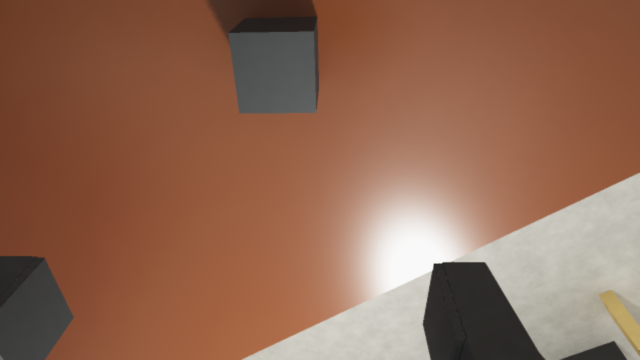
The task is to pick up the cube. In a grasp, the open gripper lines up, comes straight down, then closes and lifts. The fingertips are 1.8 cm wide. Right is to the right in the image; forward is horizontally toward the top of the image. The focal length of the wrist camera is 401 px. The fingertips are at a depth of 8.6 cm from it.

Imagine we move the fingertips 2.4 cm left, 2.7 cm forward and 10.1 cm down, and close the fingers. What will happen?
It's held firmly, and lifts cleanly.

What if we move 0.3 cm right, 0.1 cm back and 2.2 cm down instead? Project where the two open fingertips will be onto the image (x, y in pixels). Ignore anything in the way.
[122, 227] and [421, 230]

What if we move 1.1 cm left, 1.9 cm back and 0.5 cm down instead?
[54, 327] and [367, 333]
